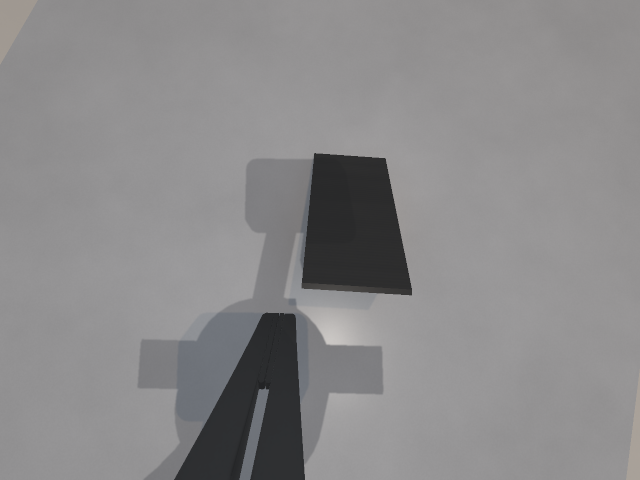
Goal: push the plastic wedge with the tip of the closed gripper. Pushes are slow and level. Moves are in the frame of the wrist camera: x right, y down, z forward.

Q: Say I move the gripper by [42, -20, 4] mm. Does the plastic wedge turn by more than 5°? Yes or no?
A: Yes
